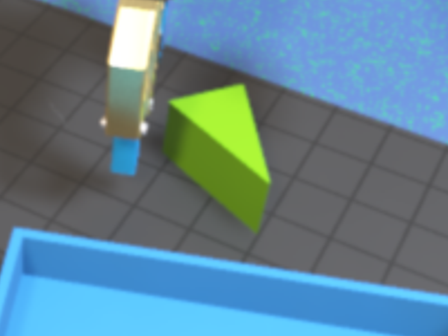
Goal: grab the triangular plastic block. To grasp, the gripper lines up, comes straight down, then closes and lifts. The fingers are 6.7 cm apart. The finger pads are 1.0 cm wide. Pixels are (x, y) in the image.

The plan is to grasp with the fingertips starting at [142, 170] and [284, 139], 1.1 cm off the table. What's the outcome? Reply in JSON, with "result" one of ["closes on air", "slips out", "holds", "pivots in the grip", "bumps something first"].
{"result": "holds"}
